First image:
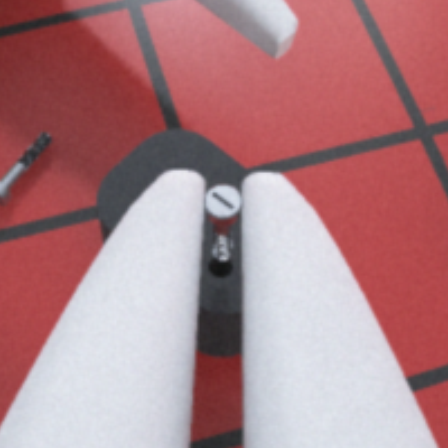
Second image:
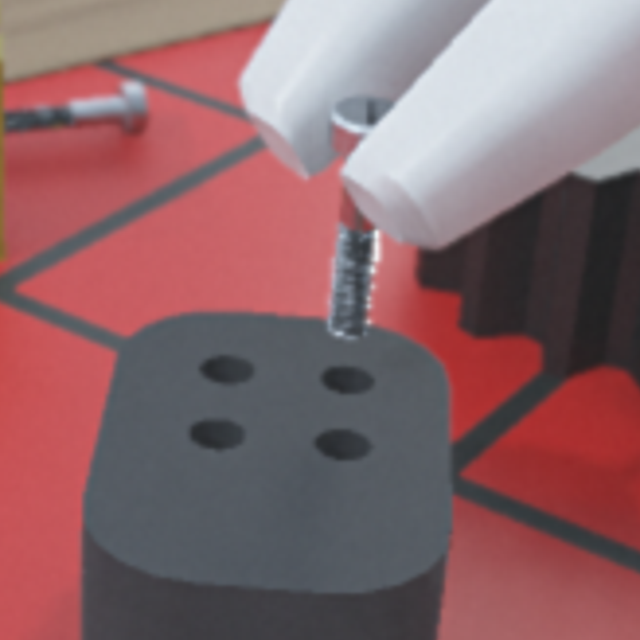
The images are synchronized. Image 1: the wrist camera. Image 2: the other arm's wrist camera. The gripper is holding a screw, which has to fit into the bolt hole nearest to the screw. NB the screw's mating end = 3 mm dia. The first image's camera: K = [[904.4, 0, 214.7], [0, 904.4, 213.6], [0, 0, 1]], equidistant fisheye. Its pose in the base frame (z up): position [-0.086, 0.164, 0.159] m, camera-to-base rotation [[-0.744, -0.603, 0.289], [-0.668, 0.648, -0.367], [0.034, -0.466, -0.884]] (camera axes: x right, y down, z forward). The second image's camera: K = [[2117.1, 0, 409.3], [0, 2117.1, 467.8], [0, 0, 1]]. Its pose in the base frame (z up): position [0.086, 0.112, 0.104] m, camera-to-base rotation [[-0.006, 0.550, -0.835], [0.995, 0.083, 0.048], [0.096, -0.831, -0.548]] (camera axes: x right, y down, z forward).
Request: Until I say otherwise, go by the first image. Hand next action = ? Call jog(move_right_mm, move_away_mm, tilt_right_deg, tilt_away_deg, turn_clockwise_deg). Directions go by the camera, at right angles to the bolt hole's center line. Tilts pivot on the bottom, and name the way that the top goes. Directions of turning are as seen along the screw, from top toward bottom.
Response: jog(0.0, -0.4, 2, 0, 0)
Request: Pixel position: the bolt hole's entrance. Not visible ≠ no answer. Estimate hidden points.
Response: x=220, y=266
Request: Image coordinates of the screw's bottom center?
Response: x=221, y=252
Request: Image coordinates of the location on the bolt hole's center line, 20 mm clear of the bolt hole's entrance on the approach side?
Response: x=226, y=210
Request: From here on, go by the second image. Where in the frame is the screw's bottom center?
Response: x=347, y=328
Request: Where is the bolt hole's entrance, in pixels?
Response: x=347, y=379
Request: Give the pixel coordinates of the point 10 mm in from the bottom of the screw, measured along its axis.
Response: x=360, y=207
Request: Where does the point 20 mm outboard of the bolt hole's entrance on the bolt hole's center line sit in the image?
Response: x=370, y=133
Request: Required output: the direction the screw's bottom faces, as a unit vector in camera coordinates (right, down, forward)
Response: [-0.11, 0.82, 0.57]
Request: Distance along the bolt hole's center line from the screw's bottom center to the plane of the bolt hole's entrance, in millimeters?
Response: 5 mm
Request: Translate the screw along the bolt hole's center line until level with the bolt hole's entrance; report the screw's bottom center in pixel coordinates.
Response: x=342, y=381
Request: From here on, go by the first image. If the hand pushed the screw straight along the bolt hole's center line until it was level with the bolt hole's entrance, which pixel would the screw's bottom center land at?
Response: x=220, y=264
